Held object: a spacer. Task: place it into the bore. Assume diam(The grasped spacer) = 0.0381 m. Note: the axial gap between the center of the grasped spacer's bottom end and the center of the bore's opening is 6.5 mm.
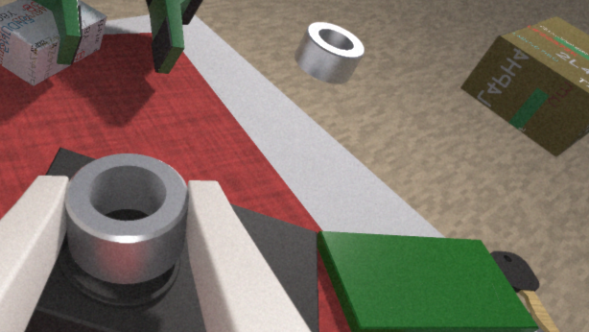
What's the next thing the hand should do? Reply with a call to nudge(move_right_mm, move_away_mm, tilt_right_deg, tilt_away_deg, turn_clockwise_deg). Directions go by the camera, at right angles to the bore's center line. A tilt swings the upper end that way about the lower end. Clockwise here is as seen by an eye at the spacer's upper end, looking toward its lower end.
nudge(-0.6, -0.8, 12, 1, 0)
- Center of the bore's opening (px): (120, 248)
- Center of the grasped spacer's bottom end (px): (126, 235)
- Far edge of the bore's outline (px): (134, 208)
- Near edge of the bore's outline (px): (103, 295)
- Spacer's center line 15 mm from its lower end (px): (127, 203)
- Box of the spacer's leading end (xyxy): [68, 194, 184, 283]
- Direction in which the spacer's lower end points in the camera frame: [-0.07, 0.79, 0.62]
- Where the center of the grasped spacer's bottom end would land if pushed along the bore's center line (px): (122, 247)
